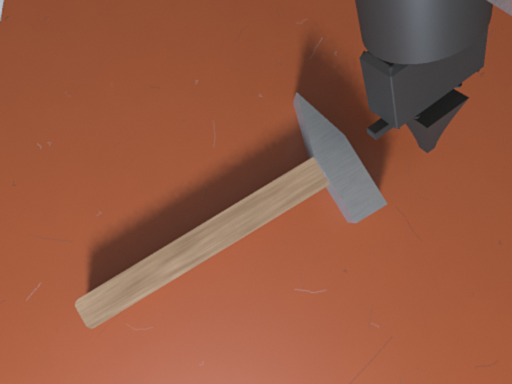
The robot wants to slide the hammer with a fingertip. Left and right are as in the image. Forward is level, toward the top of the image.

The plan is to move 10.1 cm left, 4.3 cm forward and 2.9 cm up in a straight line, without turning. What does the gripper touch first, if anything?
Nothing
